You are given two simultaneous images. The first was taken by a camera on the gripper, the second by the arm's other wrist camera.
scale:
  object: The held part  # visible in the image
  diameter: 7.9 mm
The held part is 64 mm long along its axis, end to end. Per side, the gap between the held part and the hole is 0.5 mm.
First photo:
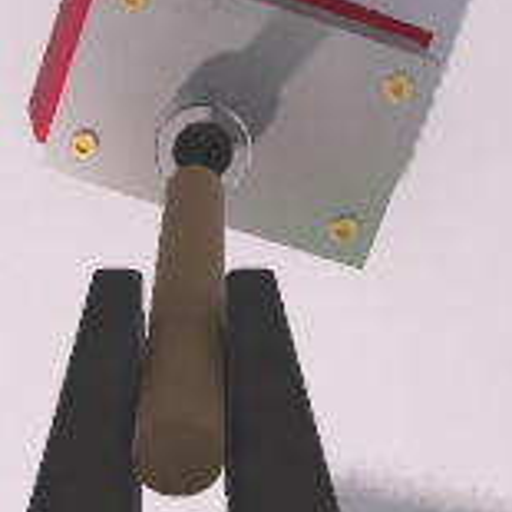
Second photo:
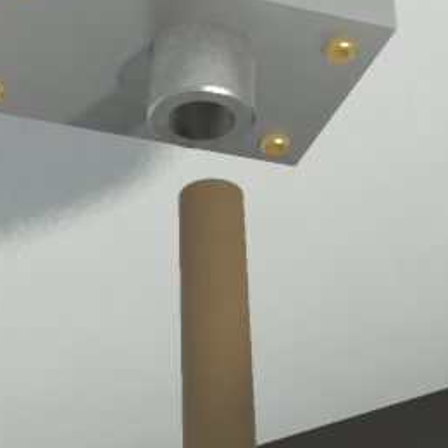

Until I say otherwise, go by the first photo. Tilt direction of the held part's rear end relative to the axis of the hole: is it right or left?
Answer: Left

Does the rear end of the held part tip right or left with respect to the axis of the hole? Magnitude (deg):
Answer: Left, 2°

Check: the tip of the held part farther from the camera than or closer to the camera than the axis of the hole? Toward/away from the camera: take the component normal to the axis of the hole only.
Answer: Farther

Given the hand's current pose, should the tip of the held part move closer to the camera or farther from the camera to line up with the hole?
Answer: Closer

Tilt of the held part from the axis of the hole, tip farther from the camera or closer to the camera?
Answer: Closer

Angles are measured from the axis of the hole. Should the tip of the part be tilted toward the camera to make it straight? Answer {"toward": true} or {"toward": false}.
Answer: {"toward": false}
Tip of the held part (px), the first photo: [194, 192]
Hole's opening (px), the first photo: [203, 151]
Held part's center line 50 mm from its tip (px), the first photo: [183, 376]
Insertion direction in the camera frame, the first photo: [0.02, -0.17, 0.99]
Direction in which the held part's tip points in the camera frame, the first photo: [0.05, -0.23, 0.97]
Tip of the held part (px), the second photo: [211, 197]
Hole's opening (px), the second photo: [201, 121]
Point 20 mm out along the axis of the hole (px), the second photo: [200, 259]
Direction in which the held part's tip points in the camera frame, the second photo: [-0.02, -0.86, 0.52]
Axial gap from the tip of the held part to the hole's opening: 12.7 mm
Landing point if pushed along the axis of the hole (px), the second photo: [211, 110]
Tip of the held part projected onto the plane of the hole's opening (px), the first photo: [194, 166]

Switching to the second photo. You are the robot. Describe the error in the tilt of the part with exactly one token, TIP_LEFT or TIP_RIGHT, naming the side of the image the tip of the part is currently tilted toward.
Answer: TIP_LEFT

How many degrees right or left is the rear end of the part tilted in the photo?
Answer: 2° right.
